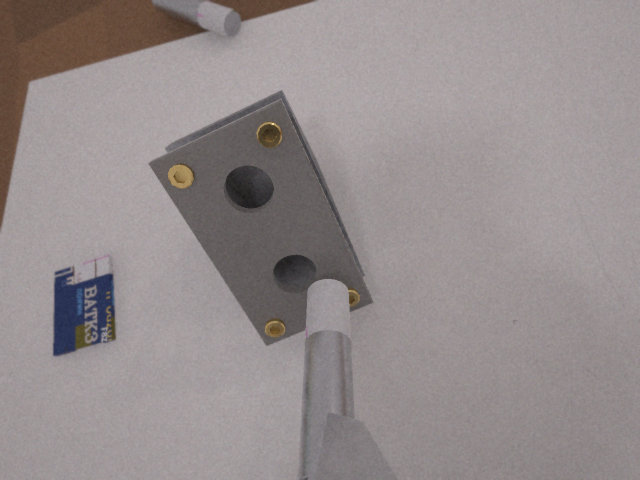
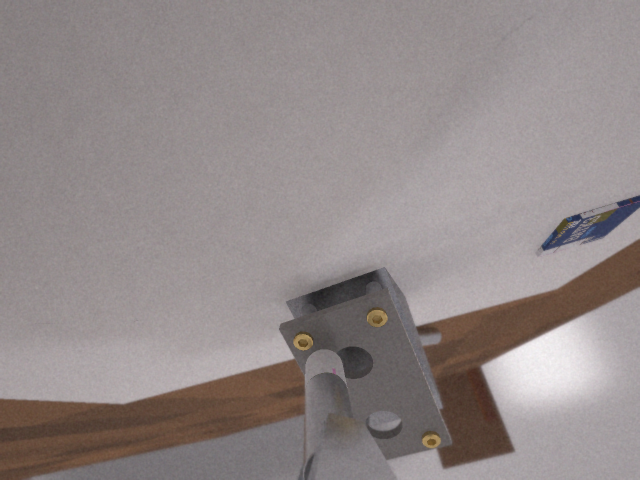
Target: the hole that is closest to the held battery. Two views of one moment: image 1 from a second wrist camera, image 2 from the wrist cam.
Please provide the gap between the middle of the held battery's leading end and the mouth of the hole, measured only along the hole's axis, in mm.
5.2

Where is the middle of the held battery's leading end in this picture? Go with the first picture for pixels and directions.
[328, 291]

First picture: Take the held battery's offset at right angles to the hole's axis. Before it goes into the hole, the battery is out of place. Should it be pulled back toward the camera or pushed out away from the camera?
Pulled back

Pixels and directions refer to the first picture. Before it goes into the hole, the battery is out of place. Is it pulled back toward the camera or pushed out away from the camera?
Pushed out

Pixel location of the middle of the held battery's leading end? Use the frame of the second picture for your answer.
[324, 366]

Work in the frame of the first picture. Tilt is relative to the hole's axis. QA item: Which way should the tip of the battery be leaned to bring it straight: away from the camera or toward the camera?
The tip should be leaned 16° away from the camera.

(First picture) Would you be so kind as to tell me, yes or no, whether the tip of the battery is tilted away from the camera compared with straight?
No

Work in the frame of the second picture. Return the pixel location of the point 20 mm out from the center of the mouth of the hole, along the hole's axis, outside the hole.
[353, 416]

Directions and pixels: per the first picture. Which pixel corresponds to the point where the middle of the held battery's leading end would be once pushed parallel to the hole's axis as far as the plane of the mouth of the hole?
[326, 281]

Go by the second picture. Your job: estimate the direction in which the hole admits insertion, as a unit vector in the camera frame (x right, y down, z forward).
[0.08, -0.37, 0.92]

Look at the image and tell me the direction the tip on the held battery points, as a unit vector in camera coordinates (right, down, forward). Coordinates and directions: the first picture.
[0.02, -0.66, 0.75]

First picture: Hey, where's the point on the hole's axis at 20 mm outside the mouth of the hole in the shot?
[297, 320]

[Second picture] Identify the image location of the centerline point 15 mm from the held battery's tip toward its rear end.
[326, 392]

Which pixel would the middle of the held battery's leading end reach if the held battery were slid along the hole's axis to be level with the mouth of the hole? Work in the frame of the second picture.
[325, 354]

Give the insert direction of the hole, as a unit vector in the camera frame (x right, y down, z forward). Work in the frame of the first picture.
[-0.08, -0.42, 0.90]

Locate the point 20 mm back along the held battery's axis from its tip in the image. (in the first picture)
[328, 361]

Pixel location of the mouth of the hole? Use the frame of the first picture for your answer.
[295, 274]

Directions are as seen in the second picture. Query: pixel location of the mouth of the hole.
[353, 363]

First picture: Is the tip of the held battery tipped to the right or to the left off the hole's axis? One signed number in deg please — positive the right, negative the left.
7

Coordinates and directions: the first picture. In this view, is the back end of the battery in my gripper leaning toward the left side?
Yes

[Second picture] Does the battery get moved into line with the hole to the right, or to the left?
right

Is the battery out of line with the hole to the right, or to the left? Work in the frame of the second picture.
left
